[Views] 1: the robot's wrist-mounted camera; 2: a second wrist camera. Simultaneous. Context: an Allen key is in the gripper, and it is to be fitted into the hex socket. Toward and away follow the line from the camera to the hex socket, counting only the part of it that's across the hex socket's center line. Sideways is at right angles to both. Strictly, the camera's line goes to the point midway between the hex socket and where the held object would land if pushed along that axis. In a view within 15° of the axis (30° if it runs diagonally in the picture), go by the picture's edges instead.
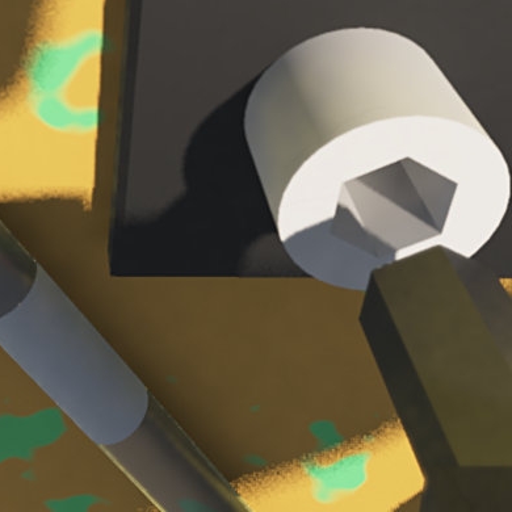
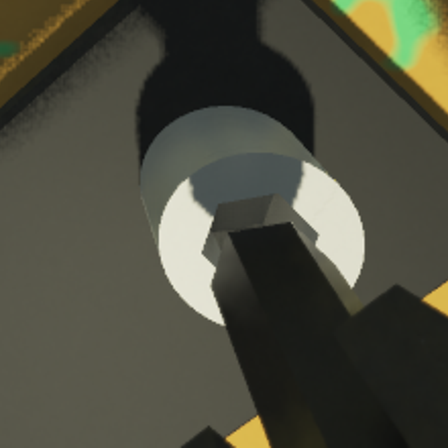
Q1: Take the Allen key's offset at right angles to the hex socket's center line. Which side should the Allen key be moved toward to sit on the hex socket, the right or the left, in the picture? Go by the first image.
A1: right
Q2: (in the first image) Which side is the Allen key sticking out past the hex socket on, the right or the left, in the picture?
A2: left
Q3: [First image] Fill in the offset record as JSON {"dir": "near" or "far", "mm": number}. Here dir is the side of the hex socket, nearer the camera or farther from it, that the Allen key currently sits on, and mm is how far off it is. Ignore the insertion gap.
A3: {"dir": "far", "mm": 1.2}
